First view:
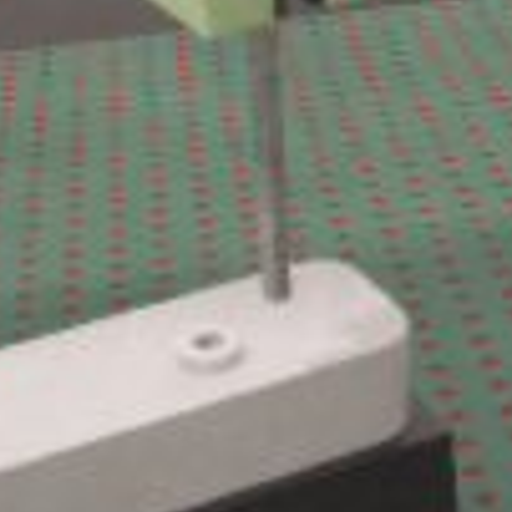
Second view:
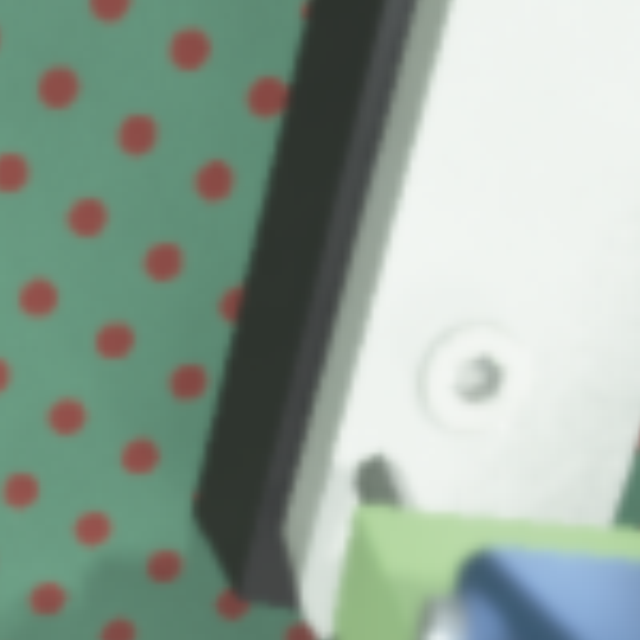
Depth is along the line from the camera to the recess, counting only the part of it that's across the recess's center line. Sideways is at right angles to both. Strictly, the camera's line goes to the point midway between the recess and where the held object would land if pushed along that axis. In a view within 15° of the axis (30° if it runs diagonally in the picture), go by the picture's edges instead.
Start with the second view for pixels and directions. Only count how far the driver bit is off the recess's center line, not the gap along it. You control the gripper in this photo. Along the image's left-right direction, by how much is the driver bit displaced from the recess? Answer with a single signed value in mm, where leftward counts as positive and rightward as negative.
+11.4 mm
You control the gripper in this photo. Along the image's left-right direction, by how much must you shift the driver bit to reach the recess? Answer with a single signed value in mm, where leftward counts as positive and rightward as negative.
-11.4 mm
